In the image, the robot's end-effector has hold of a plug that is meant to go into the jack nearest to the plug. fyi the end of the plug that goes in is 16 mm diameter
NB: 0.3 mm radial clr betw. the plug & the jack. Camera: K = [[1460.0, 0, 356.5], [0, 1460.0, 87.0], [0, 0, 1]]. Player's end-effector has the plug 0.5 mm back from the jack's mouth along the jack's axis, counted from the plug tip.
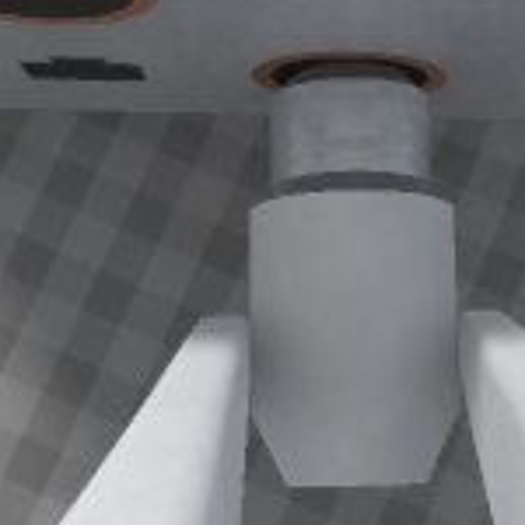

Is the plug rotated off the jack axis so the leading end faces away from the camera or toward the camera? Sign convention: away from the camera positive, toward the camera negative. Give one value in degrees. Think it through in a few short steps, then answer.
If it were straight, the plug would be seen about 76° from end-on
It's seen about 73° from end-on
Its rear end leans 76 - 73 = 3° toward the camera, so its leading end points away from the camera
=> 3
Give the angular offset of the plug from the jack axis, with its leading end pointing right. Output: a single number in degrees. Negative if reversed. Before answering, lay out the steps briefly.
Leading end at (348, 78)
30 mm back along its center line: (354, 374)
If it were straight, that would be at (344, 375)
The difference has a component of 10.6 px right
At about 10.28 px/mm, that's 10.6 / 10.28 = 1.0 mm
Its rear end leans asin(1.0 / 30) = 2° that way, so its leading end points left
=> -2
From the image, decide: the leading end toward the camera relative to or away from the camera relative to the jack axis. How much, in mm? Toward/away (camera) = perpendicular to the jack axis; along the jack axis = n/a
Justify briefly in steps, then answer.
Leading end at (348, 78), jack at (349, 77)
Gap along the axis ≈ 0.5 mm
Pushed straight in, it lands at (348, 74)
Its miss has a component of 3.3 px toward the camera
Scale that way ≈ 2.43 px/mm
Offset = 3.3 / 2.43 = 1.4 mm
=> toward, 1.4 mm
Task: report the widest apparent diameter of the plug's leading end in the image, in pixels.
108 px
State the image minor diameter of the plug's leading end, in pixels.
32 px
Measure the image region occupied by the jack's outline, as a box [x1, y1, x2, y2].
[270, 56, 429, 96]
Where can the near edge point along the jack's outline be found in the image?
(349, 56)
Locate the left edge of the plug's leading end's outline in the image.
(294, 79)
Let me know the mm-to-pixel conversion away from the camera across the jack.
2.4
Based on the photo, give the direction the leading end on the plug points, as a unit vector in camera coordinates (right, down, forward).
[-0.02, -0.96, 0.29]
